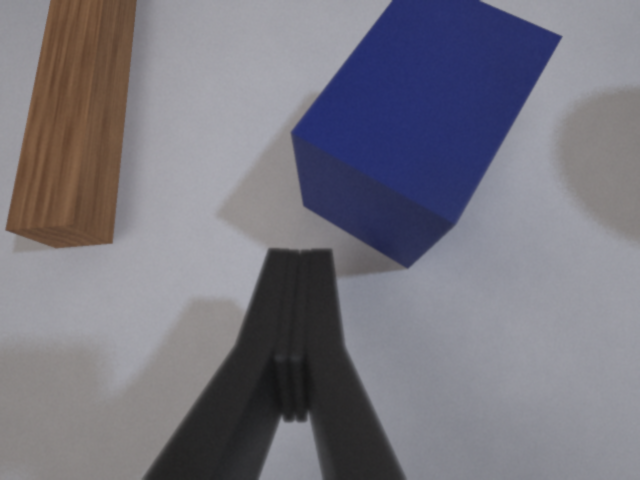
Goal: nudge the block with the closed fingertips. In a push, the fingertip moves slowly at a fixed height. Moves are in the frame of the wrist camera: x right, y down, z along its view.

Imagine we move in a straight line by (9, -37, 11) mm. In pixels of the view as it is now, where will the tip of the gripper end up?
(337, 145)

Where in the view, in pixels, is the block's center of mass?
(410, 135)

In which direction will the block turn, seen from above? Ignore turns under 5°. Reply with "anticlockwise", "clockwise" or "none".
clockwise
